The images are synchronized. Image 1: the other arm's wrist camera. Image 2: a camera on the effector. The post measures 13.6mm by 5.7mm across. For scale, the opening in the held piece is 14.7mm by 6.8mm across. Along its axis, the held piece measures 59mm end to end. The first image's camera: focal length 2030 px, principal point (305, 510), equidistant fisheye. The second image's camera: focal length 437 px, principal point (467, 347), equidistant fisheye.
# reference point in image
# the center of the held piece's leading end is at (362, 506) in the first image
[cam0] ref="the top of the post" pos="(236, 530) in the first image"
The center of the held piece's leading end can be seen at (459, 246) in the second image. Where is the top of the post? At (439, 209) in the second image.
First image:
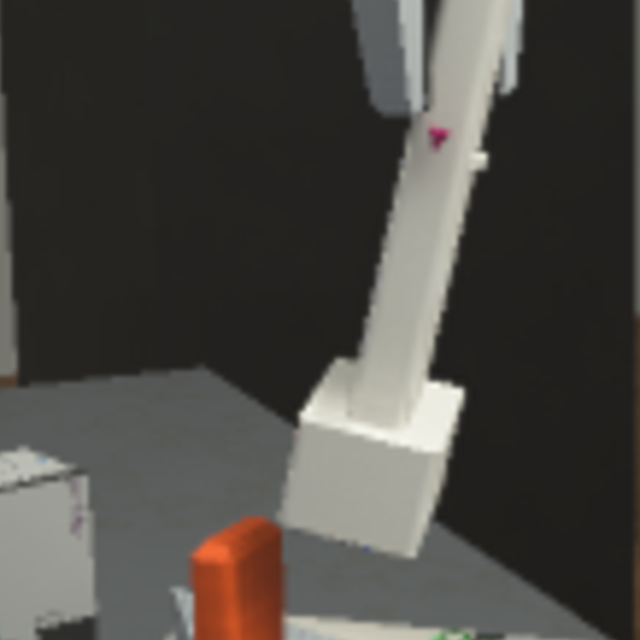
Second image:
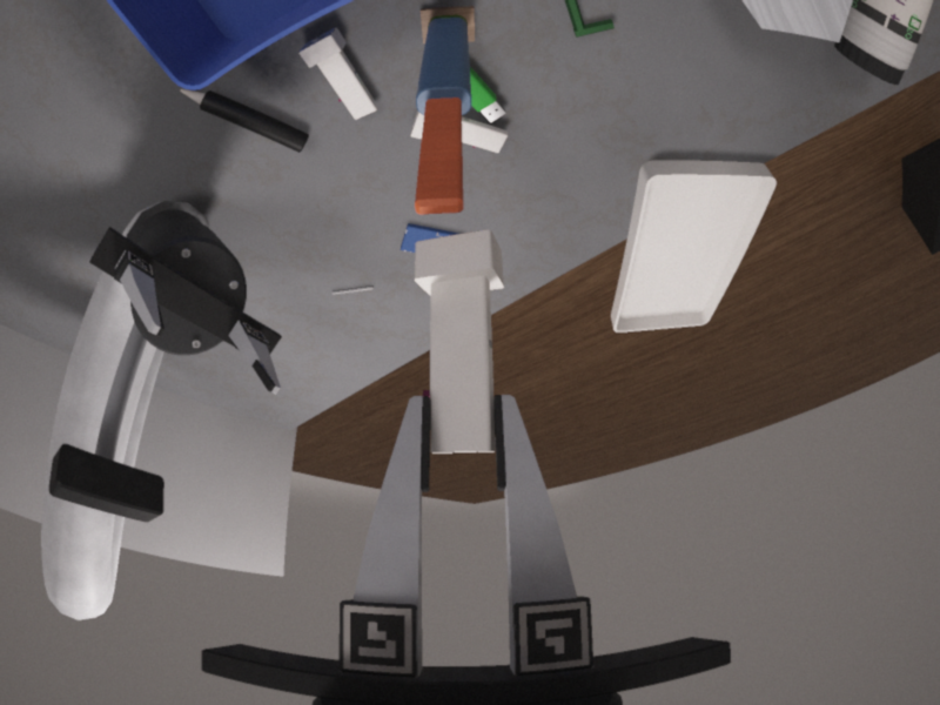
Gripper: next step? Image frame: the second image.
Swing the held piece's back end 14.7° toward the viewer, pivoting on its leading end. Twist it 15.3° clockwise, as seen from its back end. Move the held piece 6.0 mm to the left and 12.3 mm toward the viewer. Then push it straight on.
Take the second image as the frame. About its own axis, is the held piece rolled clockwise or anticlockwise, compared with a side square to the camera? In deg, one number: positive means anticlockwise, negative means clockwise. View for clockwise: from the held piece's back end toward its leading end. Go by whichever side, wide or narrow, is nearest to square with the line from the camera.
17.2
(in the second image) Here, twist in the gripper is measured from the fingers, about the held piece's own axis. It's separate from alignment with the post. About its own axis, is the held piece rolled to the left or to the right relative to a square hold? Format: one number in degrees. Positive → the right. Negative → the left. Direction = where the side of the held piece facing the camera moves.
-17.2
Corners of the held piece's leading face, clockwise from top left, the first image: (315, 455), (441, 488), (414, 562), (276, 526)
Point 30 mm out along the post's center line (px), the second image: (436, 295)
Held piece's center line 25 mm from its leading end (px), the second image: (460, 326)
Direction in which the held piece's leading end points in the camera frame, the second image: [-0.02, -0.97, 0.26]
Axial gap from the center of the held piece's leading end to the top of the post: 2.6 mm
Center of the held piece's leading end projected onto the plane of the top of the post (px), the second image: (459, 240)
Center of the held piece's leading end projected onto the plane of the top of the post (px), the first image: (362, 529)
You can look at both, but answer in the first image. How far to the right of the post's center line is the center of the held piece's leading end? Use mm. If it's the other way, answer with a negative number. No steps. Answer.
13.7
